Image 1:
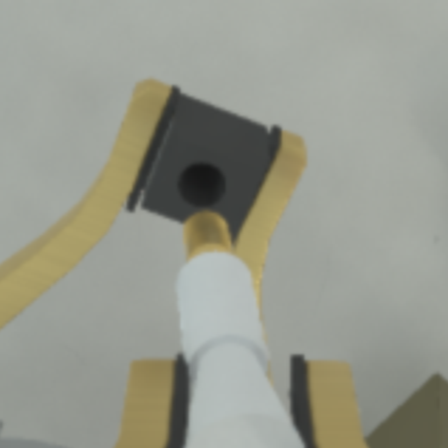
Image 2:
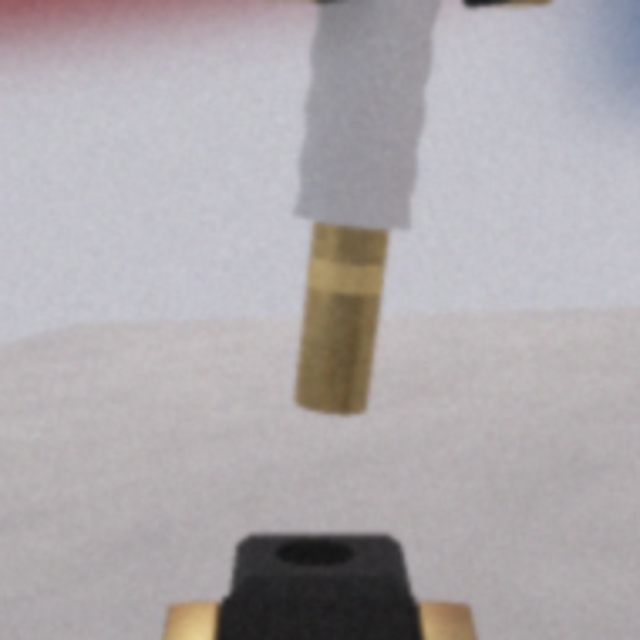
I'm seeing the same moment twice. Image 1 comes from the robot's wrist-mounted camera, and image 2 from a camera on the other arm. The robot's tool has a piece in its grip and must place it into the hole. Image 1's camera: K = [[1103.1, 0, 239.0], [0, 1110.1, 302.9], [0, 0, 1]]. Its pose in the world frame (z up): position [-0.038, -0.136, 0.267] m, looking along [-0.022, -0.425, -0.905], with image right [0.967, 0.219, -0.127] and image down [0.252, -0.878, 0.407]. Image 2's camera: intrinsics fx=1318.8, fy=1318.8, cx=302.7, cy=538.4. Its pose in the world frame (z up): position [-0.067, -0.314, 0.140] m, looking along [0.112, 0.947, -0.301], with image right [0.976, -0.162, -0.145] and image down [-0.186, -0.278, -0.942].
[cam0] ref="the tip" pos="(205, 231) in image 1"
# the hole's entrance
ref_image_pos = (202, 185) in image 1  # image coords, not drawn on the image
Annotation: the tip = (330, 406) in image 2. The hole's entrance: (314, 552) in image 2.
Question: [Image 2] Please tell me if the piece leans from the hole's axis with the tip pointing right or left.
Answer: Left

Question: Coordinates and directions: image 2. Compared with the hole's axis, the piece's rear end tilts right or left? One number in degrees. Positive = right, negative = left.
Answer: 6

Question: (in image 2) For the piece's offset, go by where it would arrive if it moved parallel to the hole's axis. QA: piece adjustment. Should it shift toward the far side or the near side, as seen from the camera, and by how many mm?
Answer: Far side, 1.1 mm

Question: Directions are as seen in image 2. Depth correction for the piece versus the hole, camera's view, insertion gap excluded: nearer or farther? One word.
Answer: farther

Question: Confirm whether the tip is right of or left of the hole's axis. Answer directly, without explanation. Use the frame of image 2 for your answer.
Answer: Right

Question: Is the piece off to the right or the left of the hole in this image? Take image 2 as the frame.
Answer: The right
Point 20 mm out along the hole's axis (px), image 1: (198, 237)
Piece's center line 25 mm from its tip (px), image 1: (219, 318)
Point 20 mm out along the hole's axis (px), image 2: (315, 342)
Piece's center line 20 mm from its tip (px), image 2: (357, 178)
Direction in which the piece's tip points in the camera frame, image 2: [-0.11, 0.94, 0.32]
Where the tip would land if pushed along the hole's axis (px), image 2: (329, 557)
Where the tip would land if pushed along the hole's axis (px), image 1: (207, 194)

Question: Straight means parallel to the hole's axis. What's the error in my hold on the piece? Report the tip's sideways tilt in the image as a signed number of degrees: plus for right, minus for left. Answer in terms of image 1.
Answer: -6°

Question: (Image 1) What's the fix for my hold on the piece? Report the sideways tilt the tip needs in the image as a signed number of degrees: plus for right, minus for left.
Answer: 6°
